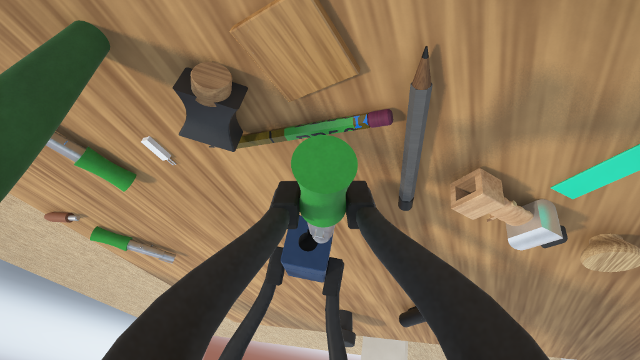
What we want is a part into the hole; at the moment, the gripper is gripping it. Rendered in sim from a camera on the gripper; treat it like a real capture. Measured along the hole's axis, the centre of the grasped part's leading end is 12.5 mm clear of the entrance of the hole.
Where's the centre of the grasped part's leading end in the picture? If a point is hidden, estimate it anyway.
[321, 234]
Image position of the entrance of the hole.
[308, 241]
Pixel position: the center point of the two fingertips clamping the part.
[322, 192]
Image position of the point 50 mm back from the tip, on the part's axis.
[322, 203]
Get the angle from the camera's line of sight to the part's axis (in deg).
12°
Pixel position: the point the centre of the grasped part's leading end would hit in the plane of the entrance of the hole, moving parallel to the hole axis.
[321, 240]
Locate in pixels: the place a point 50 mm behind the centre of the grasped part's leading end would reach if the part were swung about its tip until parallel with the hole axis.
[322, 196]
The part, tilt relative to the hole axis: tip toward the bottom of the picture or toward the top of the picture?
up
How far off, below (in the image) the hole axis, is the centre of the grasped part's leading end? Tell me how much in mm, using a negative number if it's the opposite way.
-0.5
